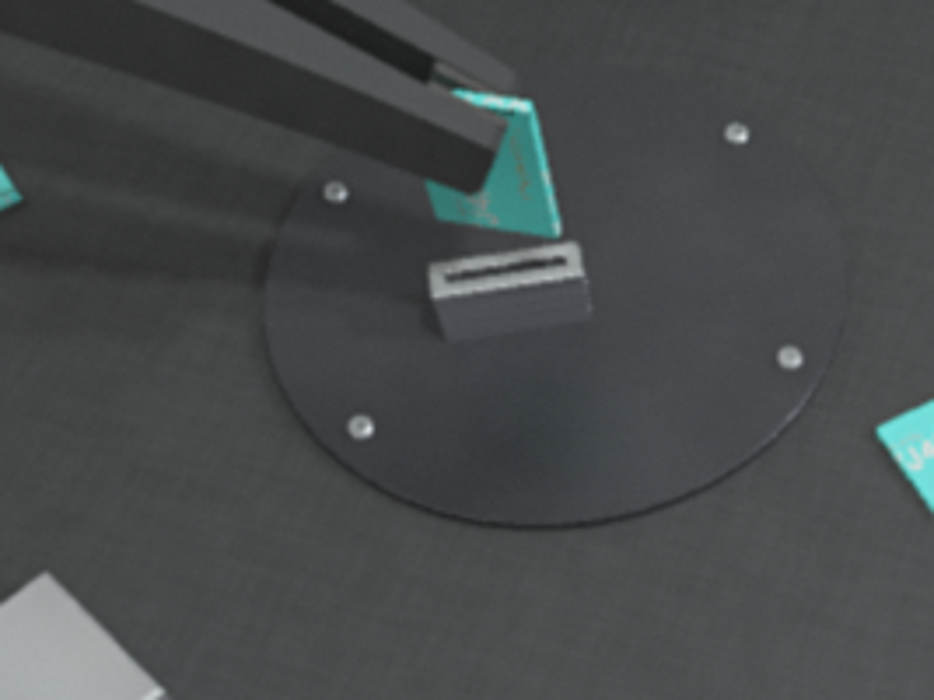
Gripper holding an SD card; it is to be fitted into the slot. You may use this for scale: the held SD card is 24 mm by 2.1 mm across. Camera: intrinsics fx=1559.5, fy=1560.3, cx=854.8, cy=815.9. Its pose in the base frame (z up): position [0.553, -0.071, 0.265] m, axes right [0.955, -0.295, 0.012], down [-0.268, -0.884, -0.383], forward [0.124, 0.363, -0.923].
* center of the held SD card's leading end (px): (499, 224)
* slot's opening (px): (504, 268)
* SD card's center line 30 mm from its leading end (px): (466, 105)
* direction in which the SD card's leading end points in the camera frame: [-0.02, 0.35, 0.94]
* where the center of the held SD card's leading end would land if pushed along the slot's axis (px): (510, 265)

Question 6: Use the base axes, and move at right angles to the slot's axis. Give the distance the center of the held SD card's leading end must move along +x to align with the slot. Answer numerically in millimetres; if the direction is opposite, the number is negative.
-1.2

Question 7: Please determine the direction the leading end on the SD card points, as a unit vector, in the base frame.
[0.00, 0.04, -1.00]

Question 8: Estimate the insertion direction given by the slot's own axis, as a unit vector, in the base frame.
[0.00, 0.00, -1.00]

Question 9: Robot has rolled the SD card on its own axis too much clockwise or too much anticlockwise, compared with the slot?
clockwise
